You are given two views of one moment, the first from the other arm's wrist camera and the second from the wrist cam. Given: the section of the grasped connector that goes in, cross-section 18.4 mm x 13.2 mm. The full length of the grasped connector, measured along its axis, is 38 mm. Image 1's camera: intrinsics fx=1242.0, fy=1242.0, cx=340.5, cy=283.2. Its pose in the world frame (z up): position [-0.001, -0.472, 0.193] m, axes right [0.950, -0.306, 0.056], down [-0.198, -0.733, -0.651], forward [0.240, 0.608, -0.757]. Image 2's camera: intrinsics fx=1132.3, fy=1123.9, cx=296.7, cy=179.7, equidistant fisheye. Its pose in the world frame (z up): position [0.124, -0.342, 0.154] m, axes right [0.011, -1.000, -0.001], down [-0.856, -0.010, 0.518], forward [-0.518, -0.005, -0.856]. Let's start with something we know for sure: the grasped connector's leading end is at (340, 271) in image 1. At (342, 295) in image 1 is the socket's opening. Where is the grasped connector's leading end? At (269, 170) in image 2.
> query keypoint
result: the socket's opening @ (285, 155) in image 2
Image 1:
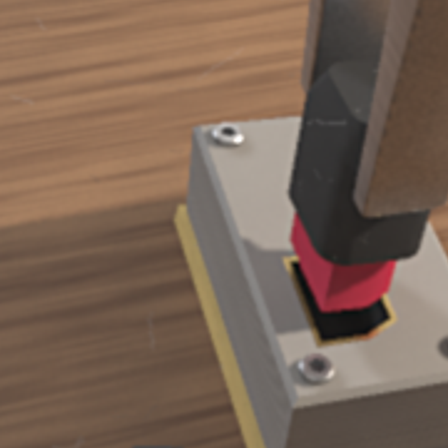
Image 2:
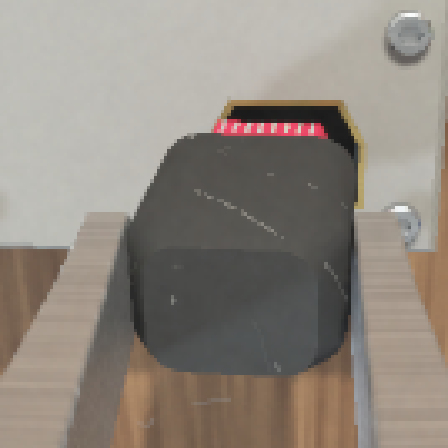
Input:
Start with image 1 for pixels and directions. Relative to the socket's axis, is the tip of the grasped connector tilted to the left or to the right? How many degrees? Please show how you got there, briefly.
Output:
Tip at (340, 271)
10 mm back along its center line: (350, 228)
If it were straight, that would be at (349, 231)
The difference has a component of 0.6 px to the right
At about 5.94 px/mm, that's 0.6 / 5.94 = 0.1 mm
Its rear end leans asin(0.1 / 10) = 1° that way, so its tip points to the left
Final answer: left, 1°

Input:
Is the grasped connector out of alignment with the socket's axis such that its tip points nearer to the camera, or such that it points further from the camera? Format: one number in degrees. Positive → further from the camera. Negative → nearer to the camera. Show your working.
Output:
Tip at (340, 271)
10 mm back along its center line: (350, 228)
If it were straight, that would be at (349, 231)
The difference has a component of 4.1 px further from the camera
At about 4.16 px/mm, that's 4.1 / 4.16 = 1.0 mm
Its rear end leans asin(1.0 / 10) = 6° that way, so its tip points nearer to the camera
Final answer: -6

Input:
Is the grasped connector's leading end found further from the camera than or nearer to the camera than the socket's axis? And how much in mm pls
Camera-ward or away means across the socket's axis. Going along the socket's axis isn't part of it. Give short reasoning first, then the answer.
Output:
Image 1: tip at (340, 271), socket at (342, 295)
Image 2: tip at (269, 170), socket at (285, 155)
Let g be the gap along the axis, d the offset away from image 1's camera, and s the offset to the right in image 1
s ≈ -1.2 mm
In image 1 it looks 4.0 mm out along the axis: 0.68 g + 0.74 d = 4.0
In image 2 it looks -2.0 mm across the axis (right is positive): -0.89 d + 0.45 s = -2.0
Solving: g = 4.1 mm, d = 1.6 mm
Final answer: further, 1.6 mm
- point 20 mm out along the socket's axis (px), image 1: (360, 215)
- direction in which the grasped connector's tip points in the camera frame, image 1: [-0.17, 0.73, 0.66]
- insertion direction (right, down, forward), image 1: [-0.15, 0.67, 0.73]
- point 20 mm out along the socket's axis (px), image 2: (283, 226)
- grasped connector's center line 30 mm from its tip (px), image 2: (239, 278)
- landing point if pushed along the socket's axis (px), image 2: (270, 157)
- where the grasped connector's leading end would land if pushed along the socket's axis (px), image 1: (337, 287)

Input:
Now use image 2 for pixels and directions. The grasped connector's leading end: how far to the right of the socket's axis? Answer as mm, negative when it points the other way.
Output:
-2.0

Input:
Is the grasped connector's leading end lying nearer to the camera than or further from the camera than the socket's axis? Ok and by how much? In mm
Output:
further, 0.4 mm
